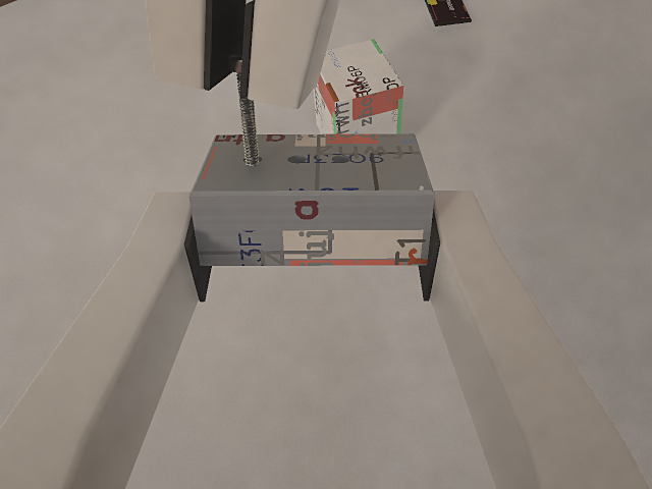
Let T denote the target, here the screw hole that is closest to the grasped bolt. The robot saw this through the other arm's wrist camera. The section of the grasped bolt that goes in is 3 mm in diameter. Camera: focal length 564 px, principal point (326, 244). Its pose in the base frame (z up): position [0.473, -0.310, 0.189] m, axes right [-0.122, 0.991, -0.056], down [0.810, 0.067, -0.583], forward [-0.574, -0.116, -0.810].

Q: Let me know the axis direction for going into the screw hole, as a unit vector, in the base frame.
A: [0.36, 0.00, -0.93]
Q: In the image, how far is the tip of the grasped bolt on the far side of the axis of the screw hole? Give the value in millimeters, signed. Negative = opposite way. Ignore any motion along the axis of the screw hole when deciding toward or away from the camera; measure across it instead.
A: -2
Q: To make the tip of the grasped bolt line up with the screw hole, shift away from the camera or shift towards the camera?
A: away
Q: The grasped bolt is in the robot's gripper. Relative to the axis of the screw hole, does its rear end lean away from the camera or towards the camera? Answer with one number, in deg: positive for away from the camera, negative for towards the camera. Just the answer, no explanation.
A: -2
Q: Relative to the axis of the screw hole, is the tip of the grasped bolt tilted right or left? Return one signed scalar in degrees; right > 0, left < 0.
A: 0
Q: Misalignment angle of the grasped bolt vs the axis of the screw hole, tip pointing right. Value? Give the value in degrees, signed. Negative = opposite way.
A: 0
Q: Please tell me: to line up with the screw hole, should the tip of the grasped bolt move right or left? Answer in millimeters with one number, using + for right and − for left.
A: 0
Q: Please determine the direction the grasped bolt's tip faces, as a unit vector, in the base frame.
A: [0.33, 0.00, -0.94]
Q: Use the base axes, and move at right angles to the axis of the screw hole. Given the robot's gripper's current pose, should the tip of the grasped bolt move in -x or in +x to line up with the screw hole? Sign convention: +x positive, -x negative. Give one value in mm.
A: -2
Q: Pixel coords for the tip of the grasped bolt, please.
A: (252, 163)
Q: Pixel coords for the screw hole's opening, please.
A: (252, 159)
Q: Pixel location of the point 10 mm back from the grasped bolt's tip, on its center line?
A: (248, 118)
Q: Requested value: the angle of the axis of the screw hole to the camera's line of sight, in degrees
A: 65°
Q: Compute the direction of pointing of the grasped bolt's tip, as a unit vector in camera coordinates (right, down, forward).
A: [0.01, 0.82, 0.58]
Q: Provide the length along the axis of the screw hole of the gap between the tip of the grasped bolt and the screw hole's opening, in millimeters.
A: 0 mm
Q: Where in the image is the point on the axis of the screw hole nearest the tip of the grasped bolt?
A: (252, 158)
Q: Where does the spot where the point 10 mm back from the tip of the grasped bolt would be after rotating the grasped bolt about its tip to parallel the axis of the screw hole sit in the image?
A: (248, 118)
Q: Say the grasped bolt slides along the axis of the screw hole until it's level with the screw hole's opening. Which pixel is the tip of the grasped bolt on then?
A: (252, 164)
